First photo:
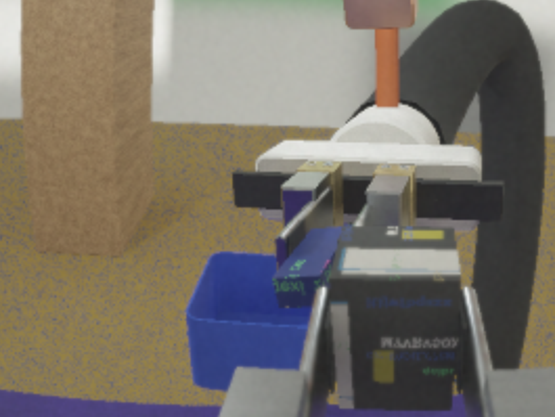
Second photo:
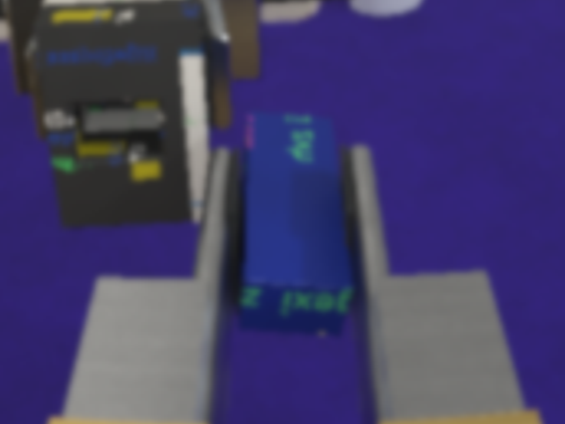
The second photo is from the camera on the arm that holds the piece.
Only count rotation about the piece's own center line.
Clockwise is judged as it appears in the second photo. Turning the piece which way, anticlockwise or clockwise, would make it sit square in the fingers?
Anticlockwise

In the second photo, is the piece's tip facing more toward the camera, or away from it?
Away
